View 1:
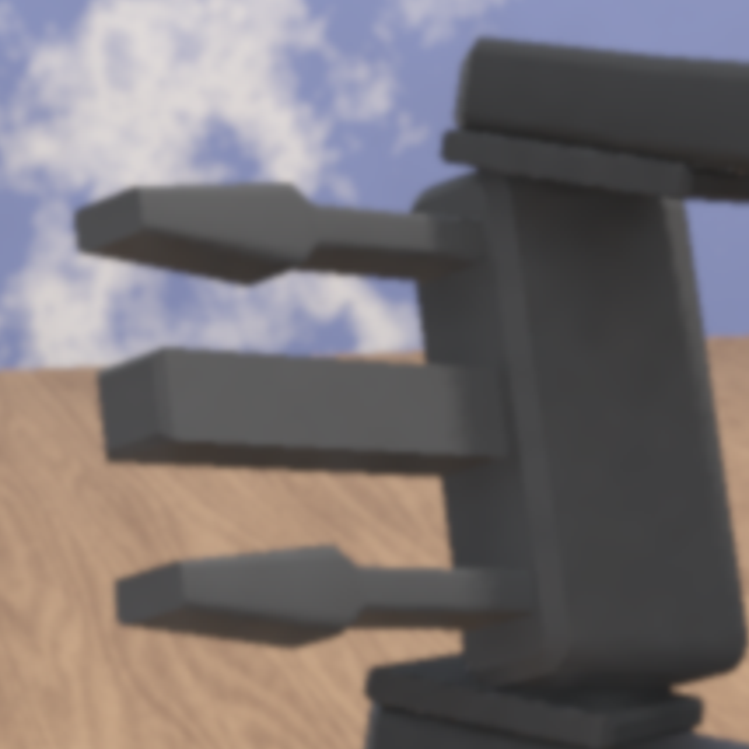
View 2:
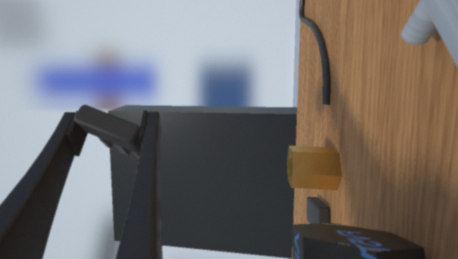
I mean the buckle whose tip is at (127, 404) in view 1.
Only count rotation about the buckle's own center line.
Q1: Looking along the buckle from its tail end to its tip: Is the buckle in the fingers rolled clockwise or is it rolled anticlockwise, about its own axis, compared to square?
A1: clockwise
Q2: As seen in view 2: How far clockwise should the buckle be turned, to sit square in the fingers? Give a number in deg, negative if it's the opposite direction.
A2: -22
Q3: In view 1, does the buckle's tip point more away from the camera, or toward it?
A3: toward
